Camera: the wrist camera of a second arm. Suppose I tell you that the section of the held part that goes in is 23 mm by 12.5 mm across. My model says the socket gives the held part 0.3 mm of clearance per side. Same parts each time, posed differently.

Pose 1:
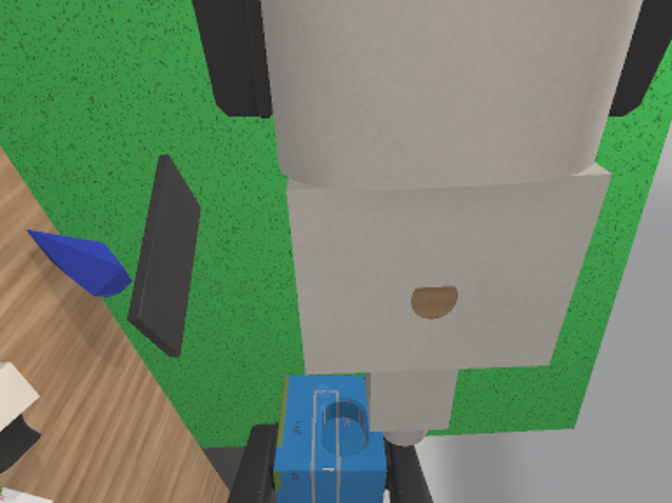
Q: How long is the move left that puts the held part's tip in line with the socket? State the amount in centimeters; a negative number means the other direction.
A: 1.66

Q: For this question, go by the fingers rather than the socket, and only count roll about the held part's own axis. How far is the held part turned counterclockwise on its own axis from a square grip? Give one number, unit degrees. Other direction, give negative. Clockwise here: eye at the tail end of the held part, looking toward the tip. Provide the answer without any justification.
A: 0

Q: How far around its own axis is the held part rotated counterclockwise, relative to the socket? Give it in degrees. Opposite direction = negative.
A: 0

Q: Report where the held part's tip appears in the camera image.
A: (401, 417)

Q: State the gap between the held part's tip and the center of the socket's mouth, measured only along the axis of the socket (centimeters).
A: 0.66 cm

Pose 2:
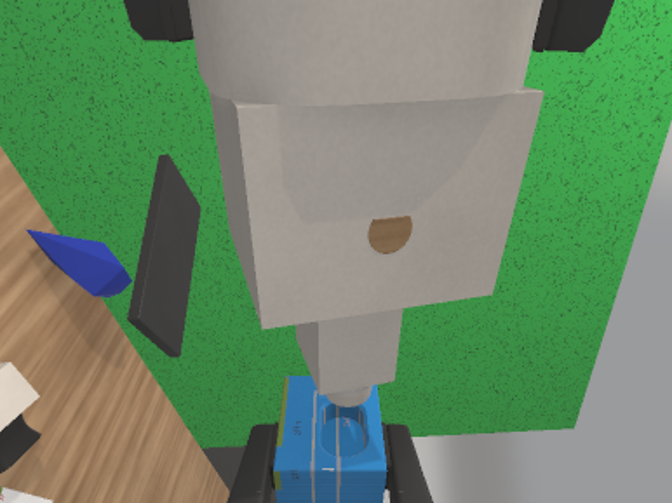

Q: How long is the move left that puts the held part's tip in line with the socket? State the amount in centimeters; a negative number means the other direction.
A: -0.05

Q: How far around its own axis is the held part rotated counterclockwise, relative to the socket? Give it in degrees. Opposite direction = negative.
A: 16

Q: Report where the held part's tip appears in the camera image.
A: (342, 381)

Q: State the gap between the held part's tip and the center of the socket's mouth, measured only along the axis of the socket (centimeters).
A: 1.55 cm

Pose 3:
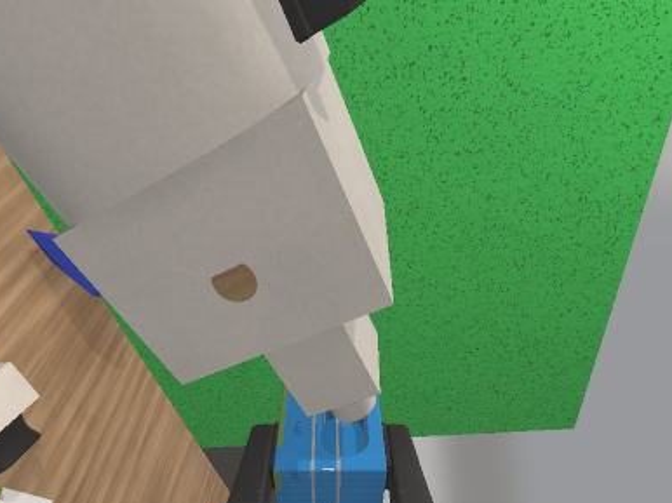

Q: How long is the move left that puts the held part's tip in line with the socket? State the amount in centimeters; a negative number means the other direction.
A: 0.33

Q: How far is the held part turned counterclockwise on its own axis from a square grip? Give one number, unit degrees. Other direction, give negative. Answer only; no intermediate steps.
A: 23

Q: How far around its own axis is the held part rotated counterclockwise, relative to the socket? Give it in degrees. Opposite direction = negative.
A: -3

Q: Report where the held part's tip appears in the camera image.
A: (355, 393)

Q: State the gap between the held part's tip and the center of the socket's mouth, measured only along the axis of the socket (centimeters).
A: 1.40 cm
